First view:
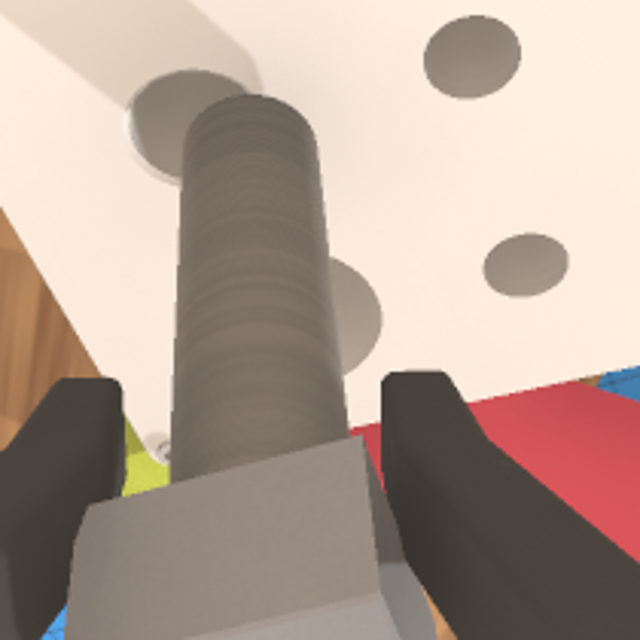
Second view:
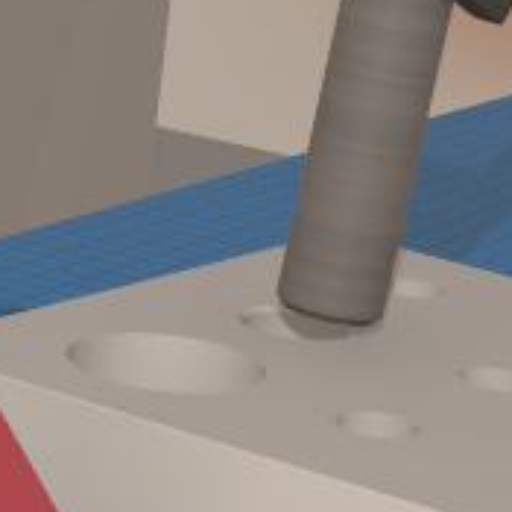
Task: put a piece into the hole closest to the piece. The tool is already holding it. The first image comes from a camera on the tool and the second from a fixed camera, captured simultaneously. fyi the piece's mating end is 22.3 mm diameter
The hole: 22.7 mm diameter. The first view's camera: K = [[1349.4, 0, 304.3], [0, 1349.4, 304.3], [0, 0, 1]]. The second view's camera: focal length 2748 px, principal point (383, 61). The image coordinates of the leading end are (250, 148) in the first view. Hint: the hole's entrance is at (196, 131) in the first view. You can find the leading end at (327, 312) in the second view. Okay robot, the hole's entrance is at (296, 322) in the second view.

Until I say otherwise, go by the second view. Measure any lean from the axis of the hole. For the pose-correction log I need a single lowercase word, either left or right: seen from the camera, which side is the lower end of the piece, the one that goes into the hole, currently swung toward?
left

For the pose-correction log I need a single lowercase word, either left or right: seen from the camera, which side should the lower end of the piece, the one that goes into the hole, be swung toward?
right

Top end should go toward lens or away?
toward

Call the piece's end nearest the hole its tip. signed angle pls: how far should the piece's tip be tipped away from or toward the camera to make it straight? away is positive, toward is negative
+3°

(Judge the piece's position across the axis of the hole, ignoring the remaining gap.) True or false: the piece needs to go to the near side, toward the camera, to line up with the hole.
False

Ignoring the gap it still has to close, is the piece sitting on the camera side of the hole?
Yes

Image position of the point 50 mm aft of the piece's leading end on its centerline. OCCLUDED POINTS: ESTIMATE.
(381, 73)

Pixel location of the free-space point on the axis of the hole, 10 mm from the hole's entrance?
(302, 275)

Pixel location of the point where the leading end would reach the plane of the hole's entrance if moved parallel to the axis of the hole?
(324, 334)

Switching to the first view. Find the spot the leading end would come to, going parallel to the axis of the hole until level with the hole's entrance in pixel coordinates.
(250, 132)
